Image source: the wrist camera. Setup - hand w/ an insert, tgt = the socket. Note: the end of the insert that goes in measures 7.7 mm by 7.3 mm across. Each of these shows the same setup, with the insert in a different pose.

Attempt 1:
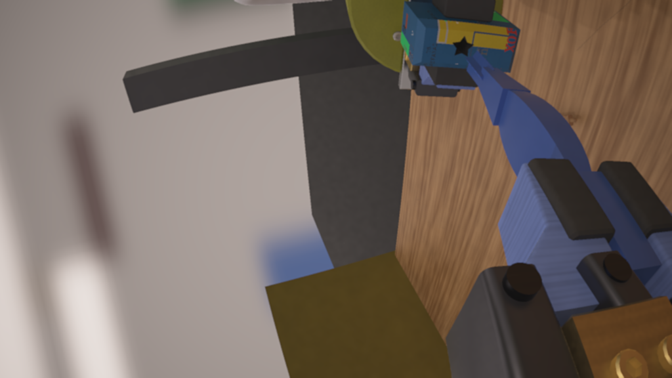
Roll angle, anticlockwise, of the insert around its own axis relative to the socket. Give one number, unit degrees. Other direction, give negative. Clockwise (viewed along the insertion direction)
0
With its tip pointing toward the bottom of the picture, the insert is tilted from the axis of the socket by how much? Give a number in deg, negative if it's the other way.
0
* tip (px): (474, 61)
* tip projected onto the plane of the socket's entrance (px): (462, 47)

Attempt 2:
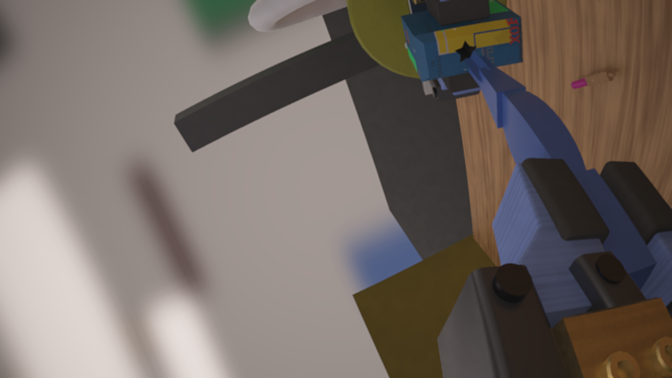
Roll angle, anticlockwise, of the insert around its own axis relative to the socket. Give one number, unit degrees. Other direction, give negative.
0
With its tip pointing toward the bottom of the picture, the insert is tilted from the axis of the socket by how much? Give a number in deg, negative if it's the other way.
0
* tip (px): (474, 61)
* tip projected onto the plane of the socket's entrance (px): (466, 51)
